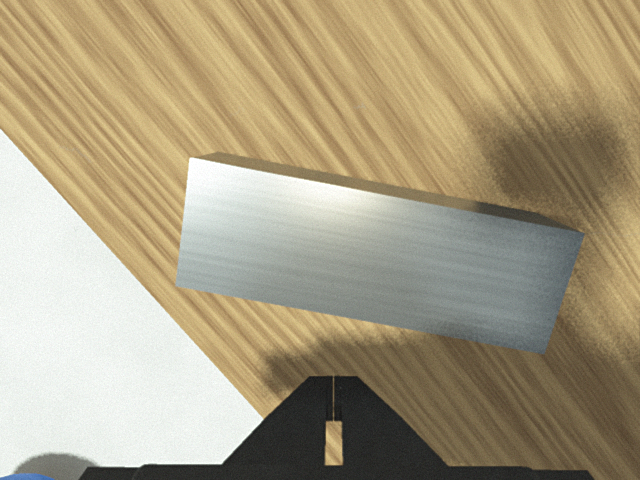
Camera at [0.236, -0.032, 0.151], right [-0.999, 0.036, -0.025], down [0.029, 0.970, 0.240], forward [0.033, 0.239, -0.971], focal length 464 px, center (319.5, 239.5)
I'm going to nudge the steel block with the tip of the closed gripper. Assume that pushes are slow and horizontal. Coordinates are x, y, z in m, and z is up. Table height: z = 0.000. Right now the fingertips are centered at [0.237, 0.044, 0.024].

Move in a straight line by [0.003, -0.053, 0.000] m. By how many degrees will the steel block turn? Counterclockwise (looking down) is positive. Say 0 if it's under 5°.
-25
